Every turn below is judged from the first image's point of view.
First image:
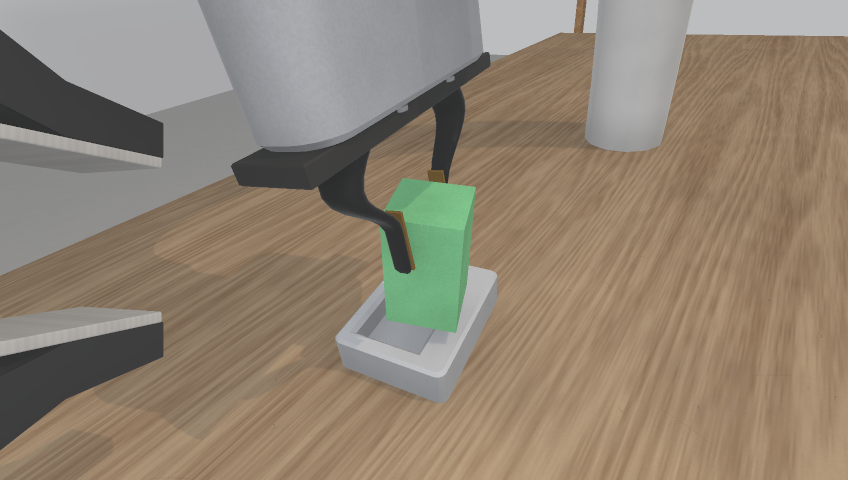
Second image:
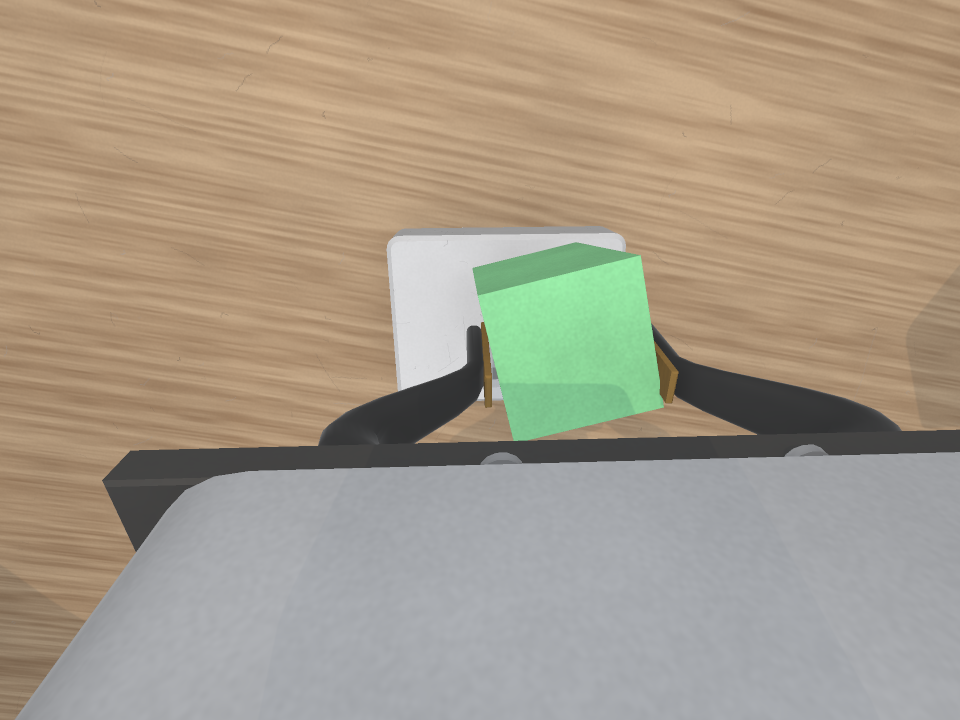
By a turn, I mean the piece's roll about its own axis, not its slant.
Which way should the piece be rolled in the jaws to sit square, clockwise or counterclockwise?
clockwise

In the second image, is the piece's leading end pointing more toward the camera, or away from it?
away

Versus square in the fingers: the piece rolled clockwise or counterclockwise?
counterclockwise
